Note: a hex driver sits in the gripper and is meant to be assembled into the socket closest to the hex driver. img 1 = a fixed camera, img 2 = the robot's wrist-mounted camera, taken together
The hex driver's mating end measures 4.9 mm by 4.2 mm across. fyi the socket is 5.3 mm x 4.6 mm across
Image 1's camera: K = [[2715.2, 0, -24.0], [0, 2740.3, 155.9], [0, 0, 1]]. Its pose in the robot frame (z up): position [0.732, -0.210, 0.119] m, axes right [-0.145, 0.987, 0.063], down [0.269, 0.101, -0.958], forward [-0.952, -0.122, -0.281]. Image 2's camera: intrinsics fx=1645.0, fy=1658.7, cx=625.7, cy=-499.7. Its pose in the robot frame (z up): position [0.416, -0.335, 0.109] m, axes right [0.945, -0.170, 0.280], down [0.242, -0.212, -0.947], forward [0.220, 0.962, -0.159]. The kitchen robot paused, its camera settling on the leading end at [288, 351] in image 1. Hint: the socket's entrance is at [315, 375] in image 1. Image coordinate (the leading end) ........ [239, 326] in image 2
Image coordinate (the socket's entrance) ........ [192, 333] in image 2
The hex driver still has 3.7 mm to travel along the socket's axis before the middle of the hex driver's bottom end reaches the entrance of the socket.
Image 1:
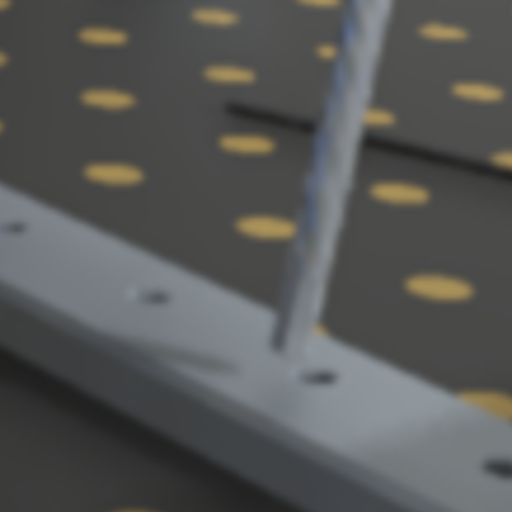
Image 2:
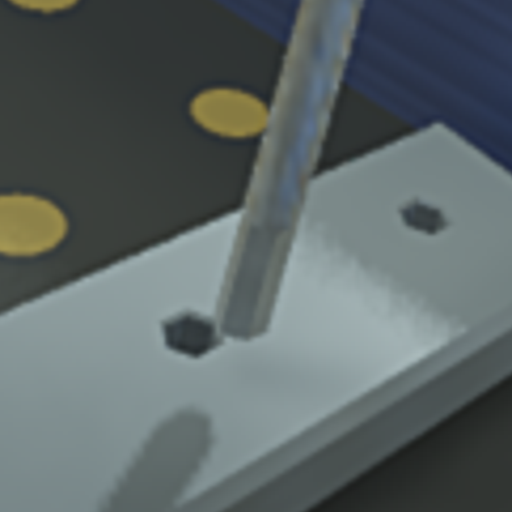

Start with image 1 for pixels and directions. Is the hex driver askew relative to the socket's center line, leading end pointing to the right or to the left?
left
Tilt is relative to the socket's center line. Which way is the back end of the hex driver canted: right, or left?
It's canted right.
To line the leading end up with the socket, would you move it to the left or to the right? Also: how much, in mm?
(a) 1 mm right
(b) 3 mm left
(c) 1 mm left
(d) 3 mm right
d
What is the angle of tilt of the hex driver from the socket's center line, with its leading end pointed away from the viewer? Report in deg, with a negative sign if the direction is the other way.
1
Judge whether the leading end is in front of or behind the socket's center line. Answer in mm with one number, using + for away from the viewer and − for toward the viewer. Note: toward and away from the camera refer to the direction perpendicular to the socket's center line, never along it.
-3
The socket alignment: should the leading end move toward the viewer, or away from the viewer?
away
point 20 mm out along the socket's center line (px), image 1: [332, 211]
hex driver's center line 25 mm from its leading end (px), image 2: [319, 47]
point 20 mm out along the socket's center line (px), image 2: [248, 127]
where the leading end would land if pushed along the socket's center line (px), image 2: [228, 365]
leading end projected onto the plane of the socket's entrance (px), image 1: [285, 382]
